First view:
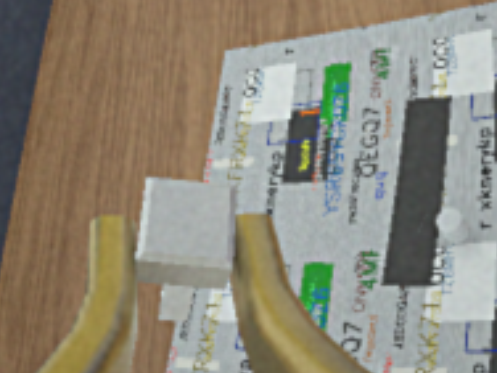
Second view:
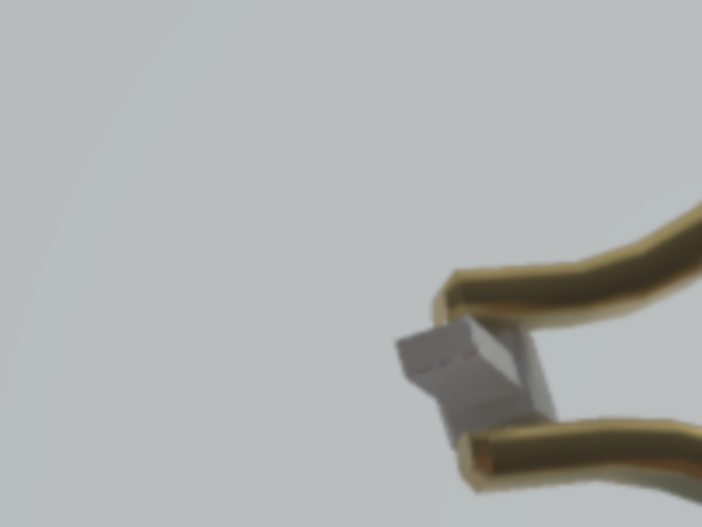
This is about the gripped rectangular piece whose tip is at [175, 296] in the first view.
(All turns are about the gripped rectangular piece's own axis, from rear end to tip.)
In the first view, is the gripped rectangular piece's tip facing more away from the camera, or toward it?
away
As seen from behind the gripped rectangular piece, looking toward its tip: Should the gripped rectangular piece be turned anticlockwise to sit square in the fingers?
yes
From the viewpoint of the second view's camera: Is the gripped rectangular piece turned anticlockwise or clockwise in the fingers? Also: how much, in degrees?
7 deg anticlockwise
